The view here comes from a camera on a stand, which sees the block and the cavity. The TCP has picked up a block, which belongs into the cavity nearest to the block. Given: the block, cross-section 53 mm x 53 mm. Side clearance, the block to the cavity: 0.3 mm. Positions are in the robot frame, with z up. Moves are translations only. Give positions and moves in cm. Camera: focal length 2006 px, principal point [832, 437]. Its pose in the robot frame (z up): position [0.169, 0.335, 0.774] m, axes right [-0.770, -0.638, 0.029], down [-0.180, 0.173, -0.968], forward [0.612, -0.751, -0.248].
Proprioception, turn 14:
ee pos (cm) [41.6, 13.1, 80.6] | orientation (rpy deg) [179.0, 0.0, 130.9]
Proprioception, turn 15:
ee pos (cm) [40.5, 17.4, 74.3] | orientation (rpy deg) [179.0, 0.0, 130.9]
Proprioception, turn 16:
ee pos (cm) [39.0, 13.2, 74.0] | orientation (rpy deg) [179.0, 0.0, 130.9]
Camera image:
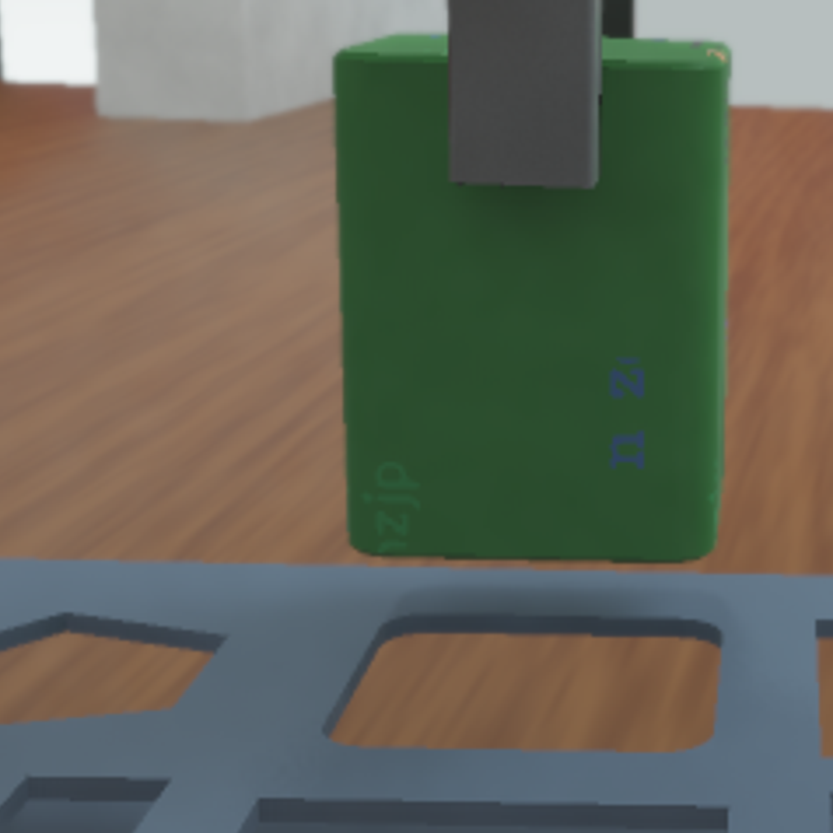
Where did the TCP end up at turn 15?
[40.5, 17.4, 74.3]
